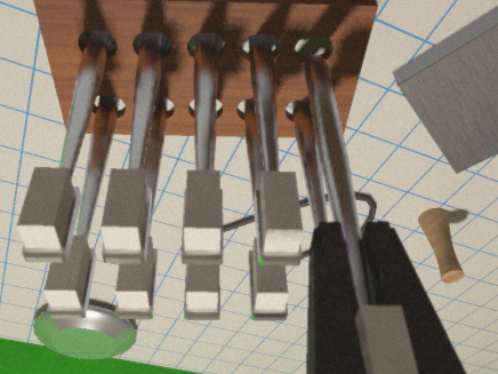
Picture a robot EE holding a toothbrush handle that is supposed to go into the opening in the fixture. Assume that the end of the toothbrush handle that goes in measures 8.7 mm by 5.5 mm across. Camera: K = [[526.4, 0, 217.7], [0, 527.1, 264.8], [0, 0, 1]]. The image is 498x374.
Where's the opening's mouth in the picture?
[314, 49]
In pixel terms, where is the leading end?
[314, 59]
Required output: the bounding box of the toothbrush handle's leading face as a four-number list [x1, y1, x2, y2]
[307, 54, 321, 63]
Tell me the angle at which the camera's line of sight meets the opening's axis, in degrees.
32
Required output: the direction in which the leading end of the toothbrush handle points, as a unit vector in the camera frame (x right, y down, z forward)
[0.00, -0.80, 0.60]
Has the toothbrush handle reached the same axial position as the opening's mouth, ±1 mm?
No
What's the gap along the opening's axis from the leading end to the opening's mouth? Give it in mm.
9.2 mm
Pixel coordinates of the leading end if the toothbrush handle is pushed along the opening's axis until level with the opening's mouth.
[311, 45]
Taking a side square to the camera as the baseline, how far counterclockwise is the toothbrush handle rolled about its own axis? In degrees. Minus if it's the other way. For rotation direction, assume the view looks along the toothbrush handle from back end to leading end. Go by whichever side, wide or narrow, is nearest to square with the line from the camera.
-20
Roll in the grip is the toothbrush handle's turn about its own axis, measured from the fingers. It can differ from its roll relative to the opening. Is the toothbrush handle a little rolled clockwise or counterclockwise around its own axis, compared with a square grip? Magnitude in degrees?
2° clockwise
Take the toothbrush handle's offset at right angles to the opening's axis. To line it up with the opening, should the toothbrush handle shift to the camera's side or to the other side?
the other side
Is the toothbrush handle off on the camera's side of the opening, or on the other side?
the camera's side
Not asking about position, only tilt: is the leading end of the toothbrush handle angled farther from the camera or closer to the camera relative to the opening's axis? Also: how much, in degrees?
0°
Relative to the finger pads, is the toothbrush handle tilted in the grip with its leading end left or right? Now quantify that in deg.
0°
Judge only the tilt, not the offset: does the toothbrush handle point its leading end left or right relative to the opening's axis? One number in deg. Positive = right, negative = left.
0
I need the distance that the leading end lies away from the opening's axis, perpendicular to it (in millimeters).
2.2
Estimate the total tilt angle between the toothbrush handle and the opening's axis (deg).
0
